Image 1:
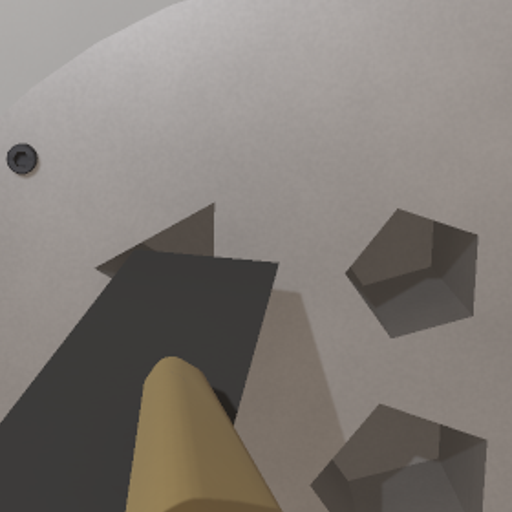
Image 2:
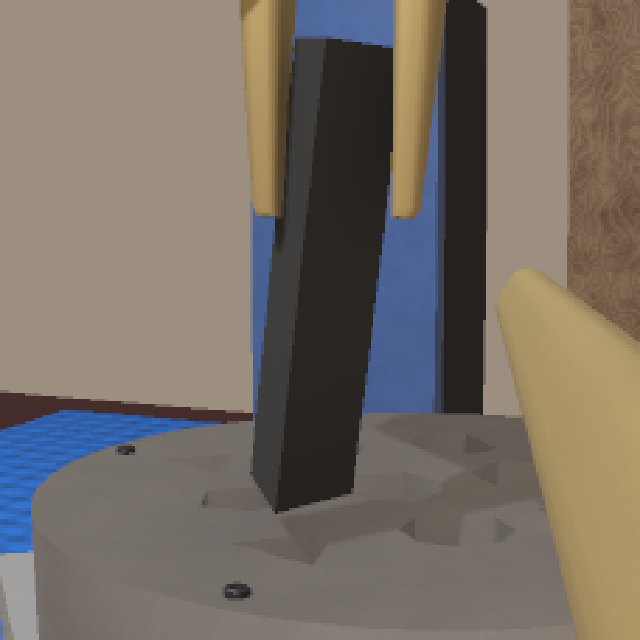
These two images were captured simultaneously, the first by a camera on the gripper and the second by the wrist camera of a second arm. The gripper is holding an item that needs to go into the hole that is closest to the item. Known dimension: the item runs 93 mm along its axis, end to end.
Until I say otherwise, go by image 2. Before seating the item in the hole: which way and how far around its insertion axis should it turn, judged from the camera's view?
counterclockwise 33°
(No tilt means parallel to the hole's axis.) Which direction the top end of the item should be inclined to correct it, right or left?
It should be inclined to the left.
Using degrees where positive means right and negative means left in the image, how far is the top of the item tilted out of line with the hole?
6°
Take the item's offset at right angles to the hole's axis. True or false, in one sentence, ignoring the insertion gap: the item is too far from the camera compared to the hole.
True, it is too far from the camera.
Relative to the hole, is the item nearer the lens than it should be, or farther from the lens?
Farther
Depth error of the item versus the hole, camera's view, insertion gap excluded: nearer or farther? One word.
farther
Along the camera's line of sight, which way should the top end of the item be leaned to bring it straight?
Away from the camera
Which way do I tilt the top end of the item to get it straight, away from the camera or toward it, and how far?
Away from the camera, 6 degrees
